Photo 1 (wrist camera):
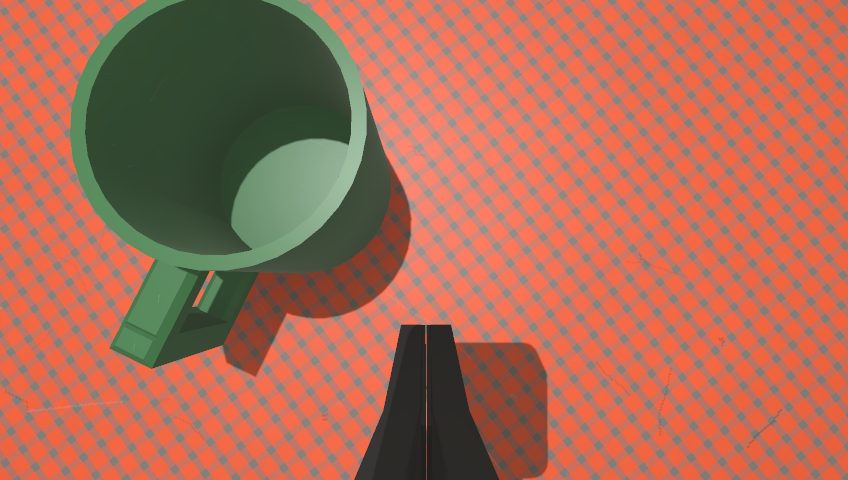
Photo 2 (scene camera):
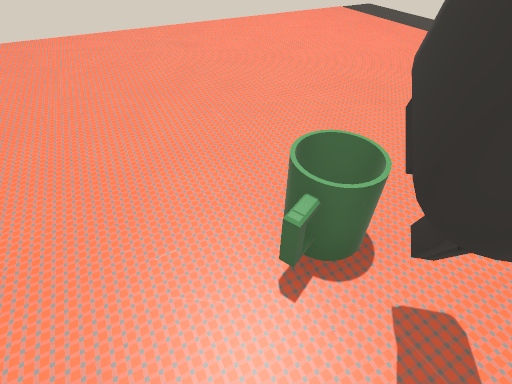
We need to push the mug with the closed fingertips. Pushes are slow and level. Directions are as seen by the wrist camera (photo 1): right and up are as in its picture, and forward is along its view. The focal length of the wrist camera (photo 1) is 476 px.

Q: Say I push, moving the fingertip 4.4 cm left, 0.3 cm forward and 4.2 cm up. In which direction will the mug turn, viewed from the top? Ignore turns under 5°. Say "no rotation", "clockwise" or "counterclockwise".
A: no rotation

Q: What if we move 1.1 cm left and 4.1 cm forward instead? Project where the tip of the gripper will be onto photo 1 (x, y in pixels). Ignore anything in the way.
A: (393, 326)

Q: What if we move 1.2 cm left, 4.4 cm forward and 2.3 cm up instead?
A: (391, 257)
